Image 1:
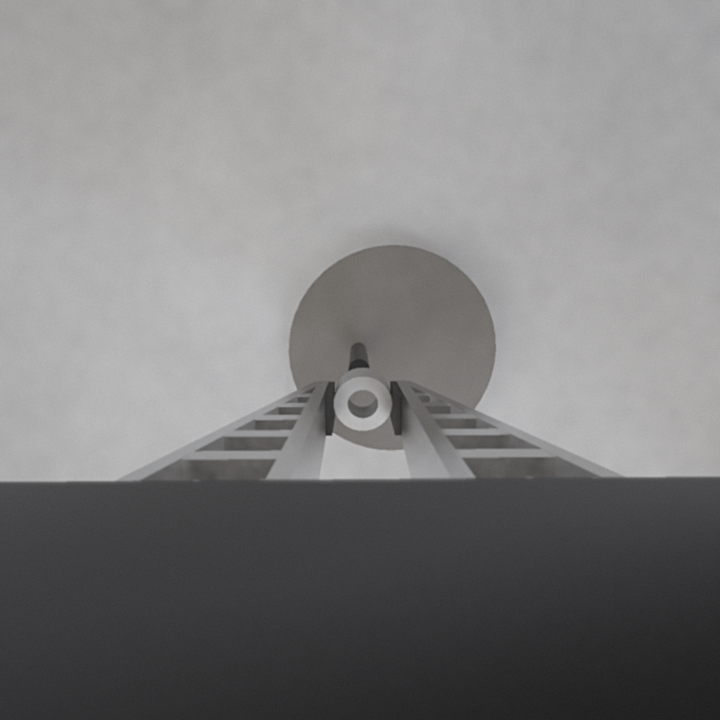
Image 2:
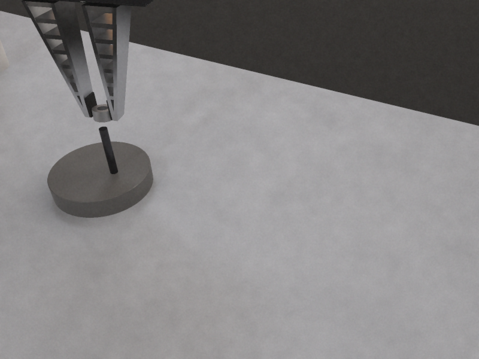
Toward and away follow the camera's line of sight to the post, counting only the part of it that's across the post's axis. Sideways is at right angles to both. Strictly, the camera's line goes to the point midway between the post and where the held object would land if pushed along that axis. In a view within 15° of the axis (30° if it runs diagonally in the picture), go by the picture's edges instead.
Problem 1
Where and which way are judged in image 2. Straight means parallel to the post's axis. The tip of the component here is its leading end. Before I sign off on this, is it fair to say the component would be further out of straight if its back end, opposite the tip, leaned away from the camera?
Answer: Yes
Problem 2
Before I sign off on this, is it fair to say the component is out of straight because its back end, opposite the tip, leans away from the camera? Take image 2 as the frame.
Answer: Yes
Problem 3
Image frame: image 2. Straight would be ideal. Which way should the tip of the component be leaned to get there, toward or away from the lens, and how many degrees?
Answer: Away from the lens, 6°
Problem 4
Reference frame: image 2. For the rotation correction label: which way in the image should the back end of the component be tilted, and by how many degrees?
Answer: Left, 4°
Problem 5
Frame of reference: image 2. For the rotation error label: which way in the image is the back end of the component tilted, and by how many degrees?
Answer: Right, 4°
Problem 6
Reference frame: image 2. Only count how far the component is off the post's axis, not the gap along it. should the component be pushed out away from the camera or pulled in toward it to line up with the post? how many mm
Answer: pulled in toward the camera, 6.5 mm
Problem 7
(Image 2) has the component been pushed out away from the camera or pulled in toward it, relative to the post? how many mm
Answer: pushed out away from the camera, 6.5 mm
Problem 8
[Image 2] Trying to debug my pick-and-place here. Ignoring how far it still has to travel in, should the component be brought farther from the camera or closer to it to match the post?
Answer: Closer
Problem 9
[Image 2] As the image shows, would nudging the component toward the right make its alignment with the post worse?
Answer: Yes
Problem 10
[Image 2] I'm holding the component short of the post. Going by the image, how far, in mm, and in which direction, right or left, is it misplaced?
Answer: 3.3 mm, right
